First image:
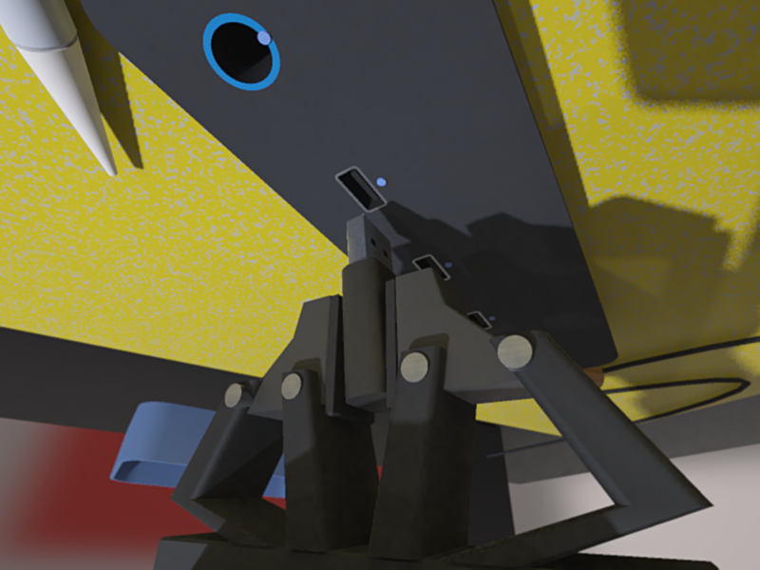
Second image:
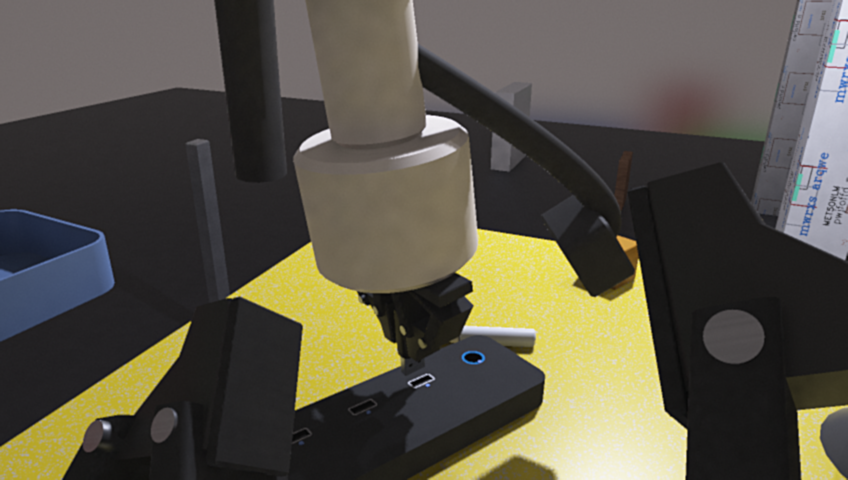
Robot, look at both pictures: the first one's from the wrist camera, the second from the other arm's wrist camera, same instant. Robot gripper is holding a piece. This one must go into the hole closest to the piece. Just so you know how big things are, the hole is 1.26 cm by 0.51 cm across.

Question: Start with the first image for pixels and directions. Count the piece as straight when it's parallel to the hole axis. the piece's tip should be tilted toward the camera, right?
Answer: no
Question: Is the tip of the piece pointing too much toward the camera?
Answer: Yes
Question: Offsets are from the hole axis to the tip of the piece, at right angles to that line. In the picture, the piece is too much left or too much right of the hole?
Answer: Too much right
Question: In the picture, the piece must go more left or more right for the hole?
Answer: More left
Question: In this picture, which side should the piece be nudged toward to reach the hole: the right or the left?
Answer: It should be nudged toward the left.
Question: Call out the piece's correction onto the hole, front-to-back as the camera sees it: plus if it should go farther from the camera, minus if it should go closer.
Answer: -4 mm
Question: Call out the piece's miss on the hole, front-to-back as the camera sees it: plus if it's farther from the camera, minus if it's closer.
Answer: +4 mm
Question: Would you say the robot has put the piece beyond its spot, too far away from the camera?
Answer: Yes
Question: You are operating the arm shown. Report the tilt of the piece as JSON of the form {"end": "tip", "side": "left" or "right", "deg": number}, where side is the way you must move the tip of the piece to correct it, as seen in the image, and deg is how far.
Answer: {"end": "tip", "side": "right", "deg": 6}
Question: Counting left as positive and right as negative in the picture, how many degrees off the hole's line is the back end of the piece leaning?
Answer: -6°
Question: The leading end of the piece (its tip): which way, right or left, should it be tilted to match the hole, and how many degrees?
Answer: Right, 6°
